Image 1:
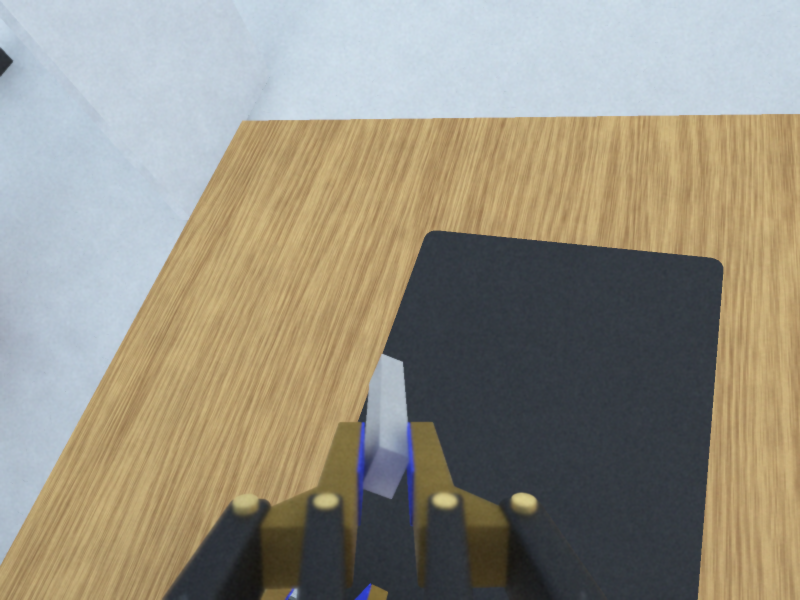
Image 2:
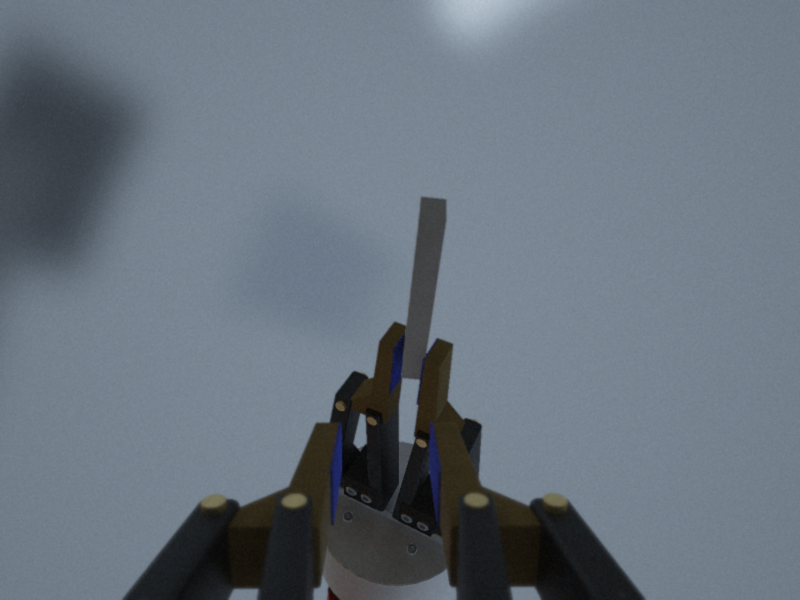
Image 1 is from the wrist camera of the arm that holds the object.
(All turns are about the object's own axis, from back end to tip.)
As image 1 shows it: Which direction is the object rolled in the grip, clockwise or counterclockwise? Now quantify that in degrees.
22 degrees clockwise
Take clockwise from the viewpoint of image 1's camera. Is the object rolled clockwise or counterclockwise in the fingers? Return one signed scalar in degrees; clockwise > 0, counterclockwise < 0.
+22
